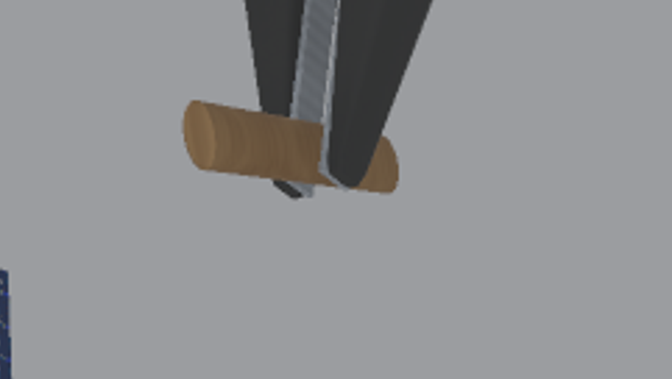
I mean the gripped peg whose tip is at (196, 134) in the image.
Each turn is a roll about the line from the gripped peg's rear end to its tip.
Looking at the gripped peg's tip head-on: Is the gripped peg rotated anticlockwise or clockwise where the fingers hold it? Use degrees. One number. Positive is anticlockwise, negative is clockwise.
6
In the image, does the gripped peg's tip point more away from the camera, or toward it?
Toward
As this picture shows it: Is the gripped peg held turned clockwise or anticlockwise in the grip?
Anticlockwise
